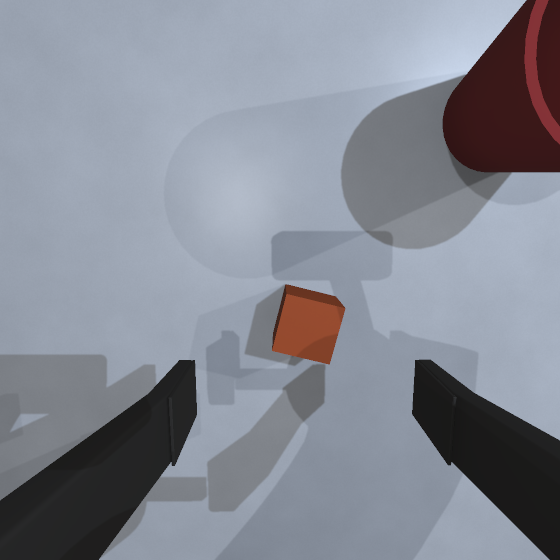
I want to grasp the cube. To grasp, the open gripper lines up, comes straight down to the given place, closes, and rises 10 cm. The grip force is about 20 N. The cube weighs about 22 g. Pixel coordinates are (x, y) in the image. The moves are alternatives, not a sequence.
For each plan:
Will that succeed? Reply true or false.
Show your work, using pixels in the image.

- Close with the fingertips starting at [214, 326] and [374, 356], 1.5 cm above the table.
Way in: clear.
The fingers overlap it by 1.4 cm from their tips.
Width at the pads: 2.9 cm
Once gripped, the pads press on it head-on.
Weight: about 22 g
Center of mass: [306, 321], 1.0 cm horizontally from the middle of where it's gripped
The pads can hold that.
Answer: true

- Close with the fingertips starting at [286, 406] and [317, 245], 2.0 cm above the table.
Way in: clear.
The fingers overlap it by 0.9 cm from their tips.
Width at the pads: 2.9 cm
Once gripped, the pads press on it head-on.
Weight: about 22 g
Center of mass: [306, 321], 0.3 cm horizontally from the middle of where it's gripped
The pads can hold that.
Answer: true

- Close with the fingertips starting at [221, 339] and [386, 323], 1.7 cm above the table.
Way in: clear.
The fingers overlap it by 1.2 cm from their tips.
Width at the pads: 3.5 cm
Once gripped, the pads press on it head-on.
Weight: about 22 g
Center of mass: [306, 321], 0.5 cm horizontally from the middle of where it's gripped
The pads can hold that.
Answer: true

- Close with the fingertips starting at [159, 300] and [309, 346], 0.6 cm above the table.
Way in: a finger hits the cube at [322, 342].
Answer: false

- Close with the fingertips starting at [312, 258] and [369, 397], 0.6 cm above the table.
Way in: clear.
The fingers overlap it by 2.3 cm from their tips.
They meet a corner or a slope.
That's too steep for friction to hold.
Answer: false

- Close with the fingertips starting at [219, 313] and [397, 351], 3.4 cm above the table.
Way in: clear.
Between the pads: nothing. They close 0.5 cm short of it.
Answer: false
